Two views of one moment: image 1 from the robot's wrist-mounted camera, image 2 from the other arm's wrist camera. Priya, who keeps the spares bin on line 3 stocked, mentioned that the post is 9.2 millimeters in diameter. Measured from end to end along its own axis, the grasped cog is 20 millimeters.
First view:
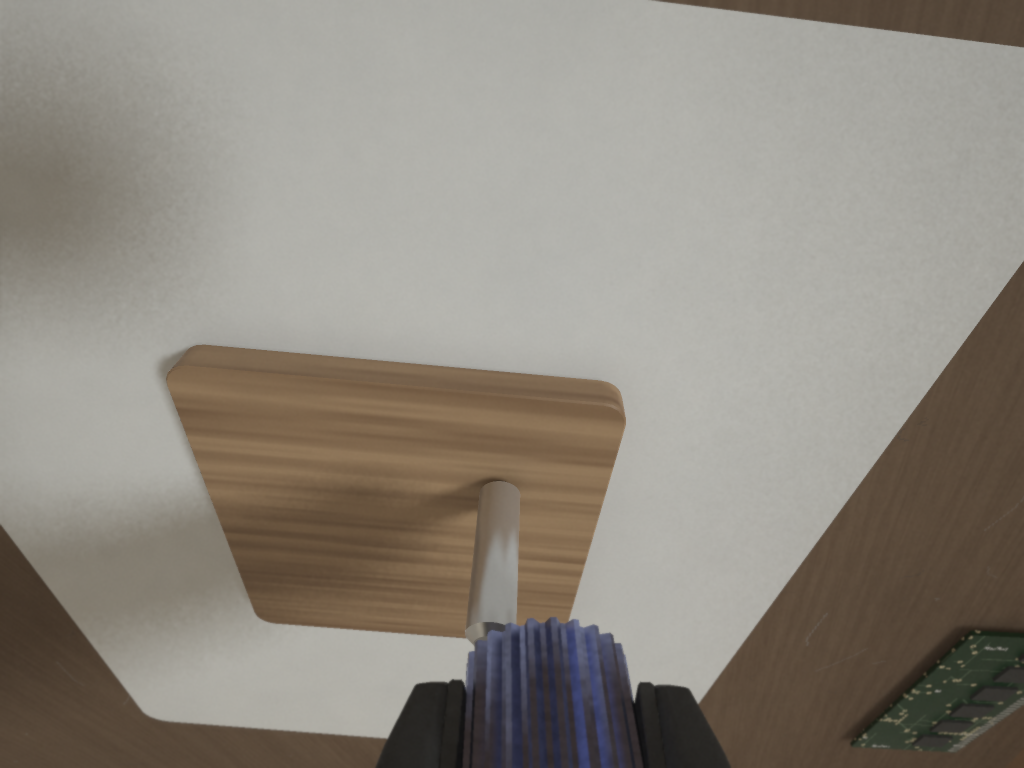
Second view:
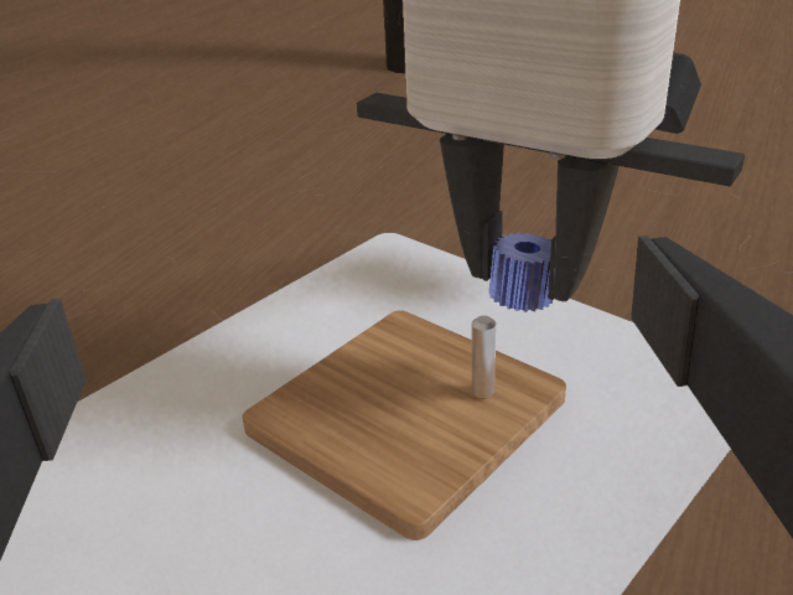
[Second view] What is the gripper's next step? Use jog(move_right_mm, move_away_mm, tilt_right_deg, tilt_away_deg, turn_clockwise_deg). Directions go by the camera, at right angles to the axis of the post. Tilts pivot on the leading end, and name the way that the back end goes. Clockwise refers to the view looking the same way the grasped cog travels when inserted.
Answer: jog(-13.5, -5.2, -4, -2, 0)
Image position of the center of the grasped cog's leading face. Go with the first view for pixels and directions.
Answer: [545, 663]
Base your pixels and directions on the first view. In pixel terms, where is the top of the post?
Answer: [489, 644]
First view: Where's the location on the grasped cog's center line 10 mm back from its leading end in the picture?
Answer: [550, 734]
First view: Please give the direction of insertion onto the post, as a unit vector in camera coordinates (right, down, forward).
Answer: [0.04, -0.62, 0.78]
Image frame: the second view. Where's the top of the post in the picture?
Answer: [483, 319]
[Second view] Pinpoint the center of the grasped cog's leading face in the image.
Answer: [521, 295]
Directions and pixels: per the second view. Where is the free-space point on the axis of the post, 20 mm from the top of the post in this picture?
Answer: [484, 273]
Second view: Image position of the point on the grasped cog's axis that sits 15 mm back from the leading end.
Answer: [525, 259]
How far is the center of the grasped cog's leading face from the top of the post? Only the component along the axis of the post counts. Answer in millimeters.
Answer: 8.1 mm
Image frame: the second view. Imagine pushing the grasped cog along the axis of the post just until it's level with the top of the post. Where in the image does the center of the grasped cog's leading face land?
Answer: [520, 313]
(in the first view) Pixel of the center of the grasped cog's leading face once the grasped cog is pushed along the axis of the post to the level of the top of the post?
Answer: [545, 613]
